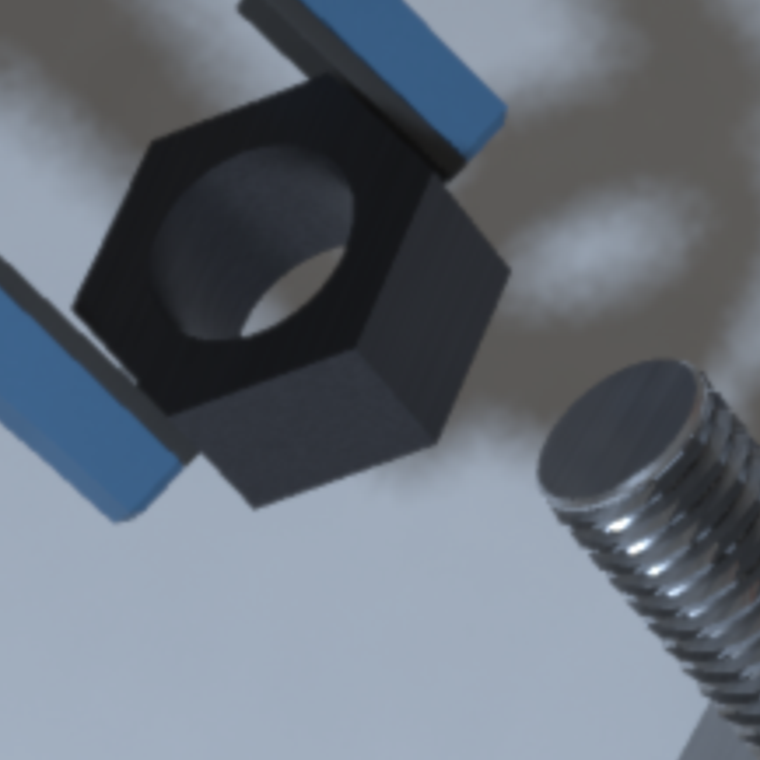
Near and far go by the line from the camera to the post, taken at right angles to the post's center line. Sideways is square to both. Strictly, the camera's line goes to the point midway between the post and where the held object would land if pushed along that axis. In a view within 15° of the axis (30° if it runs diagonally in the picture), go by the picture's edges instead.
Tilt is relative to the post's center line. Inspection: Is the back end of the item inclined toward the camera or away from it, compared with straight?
The back end is inclined 20° toward the camera.

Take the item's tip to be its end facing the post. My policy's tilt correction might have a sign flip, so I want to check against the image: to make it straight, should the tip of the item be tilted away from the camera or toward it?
The tip should be tilted toward the camera.

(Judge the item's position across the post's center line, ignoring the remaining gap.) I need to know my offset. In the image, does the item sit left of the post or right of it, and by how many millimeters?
Left of it, 15.2 mm

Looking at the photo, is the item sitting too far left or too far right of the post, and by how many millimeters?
Too far left, 15.2 mm
